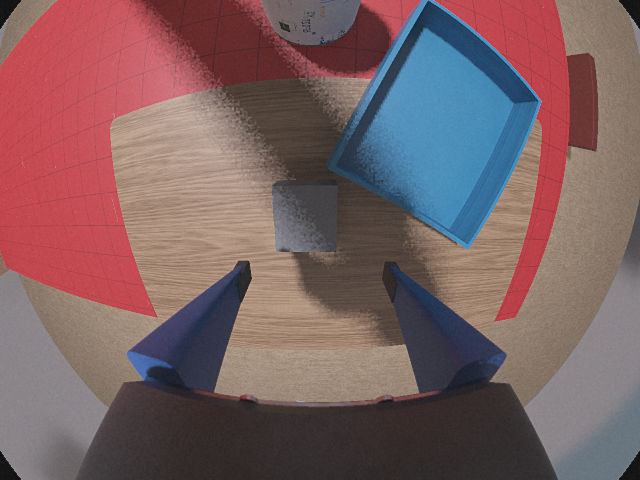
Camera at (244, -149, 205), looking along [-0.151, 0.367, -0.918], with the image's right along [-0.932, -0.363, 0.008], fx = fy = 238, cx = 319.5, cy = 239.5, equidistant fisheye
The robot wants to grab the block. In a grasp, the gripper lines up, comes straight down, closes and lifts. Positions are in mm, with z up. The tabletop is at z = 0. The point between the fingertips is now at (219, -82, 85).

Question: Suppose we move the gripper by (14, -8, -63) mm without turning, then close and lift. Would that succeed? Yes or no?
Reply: Yes
